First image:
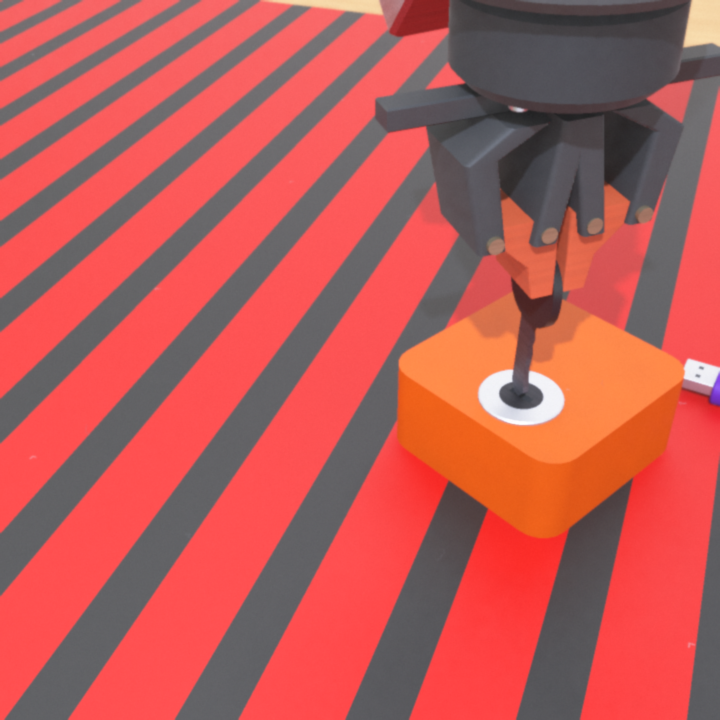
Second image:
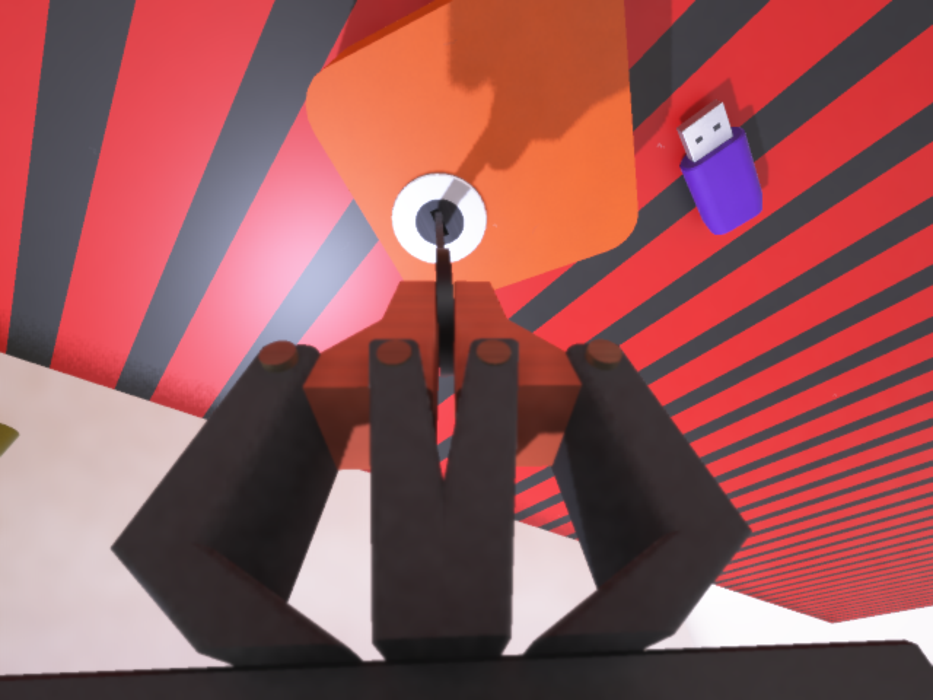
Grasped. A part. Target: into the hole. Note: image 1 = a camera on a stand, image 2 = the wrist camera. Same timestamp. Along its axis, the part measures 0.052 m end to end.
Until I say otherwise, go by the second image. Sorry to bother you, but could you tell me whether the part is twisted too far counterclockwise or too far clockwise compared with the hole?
Clockwise
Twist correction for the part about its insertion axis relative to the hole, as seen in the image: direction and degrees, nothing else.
counterclockwise 22.7°
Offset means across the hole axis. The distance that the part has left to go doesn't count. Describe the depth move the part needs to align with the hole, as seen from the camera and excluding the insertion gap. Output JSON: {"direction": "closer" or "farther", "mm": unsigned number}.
{"direction": "farther", "mm": 0.9}
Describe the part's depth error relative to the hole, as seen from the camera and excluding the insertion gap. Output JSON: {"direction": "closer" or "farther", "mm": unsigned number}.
{"direction": "closer", "mm": 0.9}
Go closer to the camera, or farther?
Farther.
